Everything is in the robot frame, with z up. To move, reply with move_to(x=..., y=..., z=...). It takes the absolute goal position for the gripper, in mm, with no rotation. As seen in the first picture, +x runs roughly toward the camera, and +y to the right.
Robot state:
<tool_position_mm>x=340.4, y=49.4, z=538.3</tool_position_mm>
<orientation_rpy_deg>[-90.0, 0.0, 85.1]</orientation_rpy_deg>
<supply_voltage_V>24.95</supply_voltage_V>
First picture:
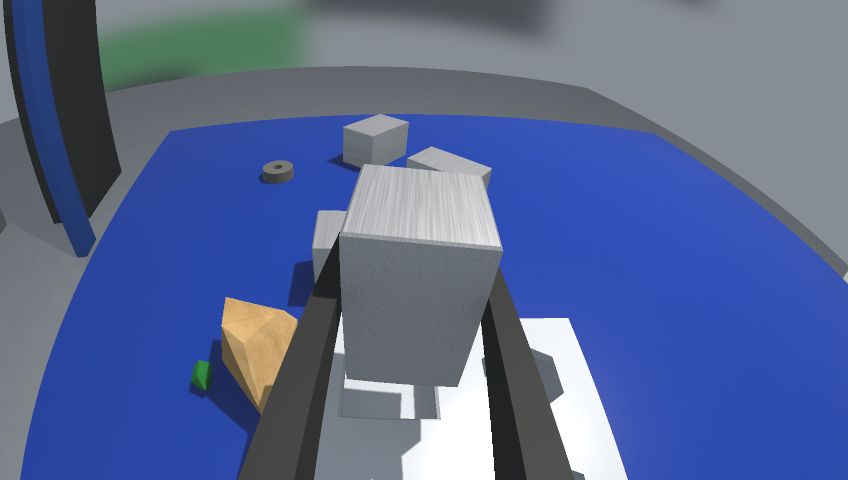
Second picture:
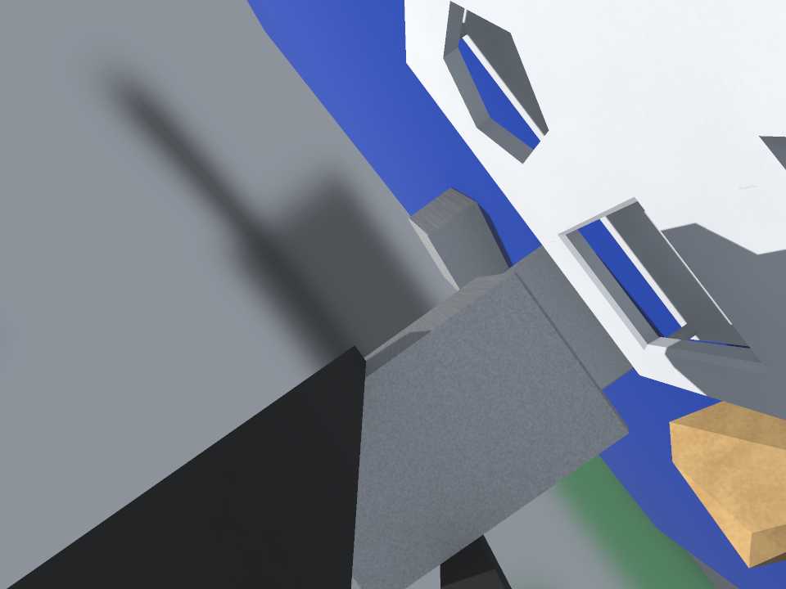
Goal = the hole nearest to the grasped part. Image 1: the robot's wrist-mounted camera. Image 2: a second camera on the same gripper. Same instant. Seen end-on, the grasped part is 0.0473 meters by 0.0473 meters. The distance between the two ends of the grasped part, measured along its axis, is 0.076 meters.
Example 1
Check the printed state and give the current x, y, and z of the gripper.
x=340.4, y=49.4, z=538.3

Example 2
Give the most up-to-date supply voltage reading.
24.95 V

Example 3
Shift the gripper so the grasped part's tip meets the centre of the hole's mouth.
move_to(x=339.2, y=44.1, z=505.7)
